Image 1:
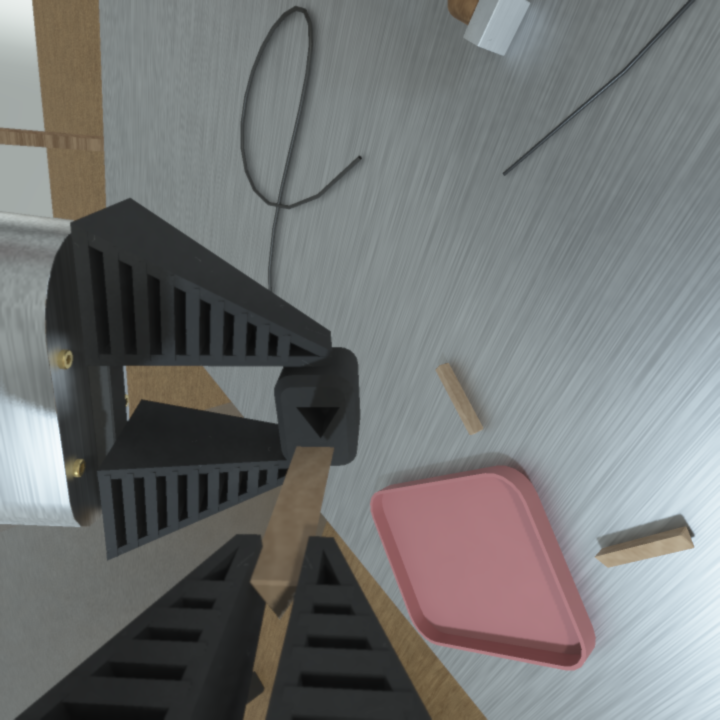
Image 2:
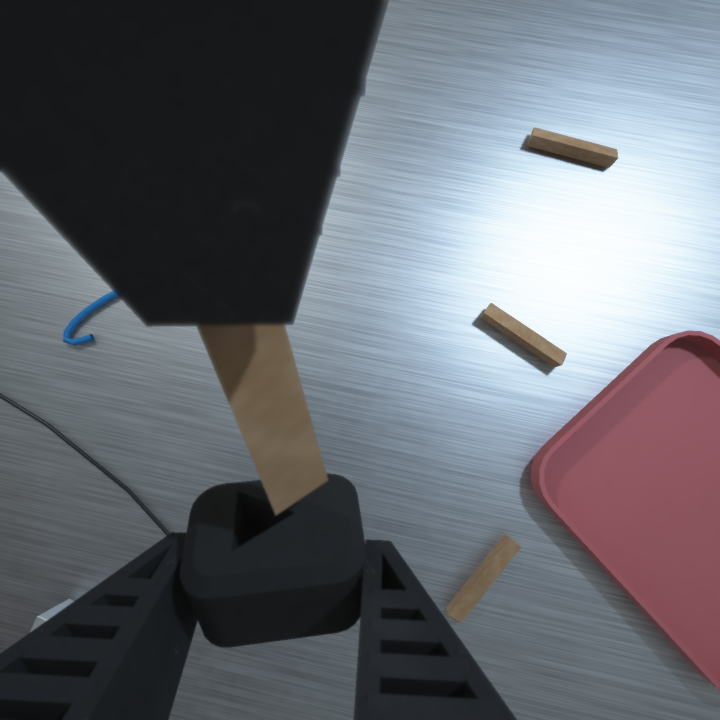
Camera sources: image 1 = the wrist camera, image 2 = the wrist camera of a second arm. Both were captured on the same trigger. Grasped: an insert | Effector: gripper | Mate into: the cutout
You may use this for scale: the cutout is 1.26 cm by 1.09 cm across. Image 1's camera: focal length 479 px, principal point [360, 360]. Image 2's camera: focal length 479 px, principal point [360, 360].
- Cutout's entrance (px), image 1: [318, 417]
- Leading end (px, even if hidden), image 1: [316, 455]
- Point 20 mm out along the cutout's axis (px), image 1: [308, 462]
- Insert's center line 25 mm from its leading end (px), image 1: [301, 510]
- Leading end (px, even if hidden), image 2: [294, 488]
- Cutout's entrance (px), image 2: [255, 517]
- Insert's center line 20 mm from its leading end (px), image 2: [265, 405]
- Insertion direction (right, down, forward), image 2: [-0.01, 0.79, 0.61]
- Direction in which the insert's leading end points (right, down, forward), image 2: [0.13, 0.78, 0.61]
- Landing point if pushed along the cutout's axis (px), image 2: [297, 514]
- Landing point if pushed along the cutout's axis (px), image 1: [319, 439]
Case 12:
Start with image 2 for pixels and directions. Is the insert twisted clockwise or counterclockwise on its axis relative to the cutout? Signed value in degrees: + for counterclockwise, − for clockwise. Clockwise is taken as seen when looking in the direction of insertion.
-1
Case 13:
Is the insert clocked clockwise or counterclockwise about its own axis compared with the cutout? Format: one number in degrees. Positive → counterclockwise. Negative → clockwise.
-1
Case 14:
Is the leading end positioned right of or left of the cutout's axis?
Right
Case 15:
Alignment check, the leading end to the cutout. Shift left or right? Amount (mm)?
7.5 mm left
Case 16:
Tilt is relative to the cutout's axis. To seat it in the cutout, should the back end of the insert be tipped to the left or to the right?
right
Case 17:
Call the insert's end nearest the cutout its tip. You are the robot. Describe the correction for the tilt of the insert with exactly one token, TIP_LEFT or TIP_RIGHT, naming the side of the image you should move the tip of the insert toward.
TIP_LEFT
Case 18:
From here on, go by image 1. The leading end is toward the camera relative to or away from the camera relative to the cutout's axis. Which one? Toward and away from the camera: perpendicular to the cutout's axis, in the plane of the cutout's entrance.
Away
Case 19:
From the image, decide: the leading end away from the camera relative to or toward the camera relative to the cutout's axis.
Away
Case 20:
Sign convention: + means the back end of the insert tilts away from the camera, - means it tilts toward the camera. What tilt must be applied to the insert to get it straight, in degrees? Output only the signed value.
+8
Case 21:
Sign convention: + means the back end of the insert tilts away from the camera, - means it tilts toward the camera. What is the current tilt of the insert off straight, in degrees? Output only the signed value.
-8
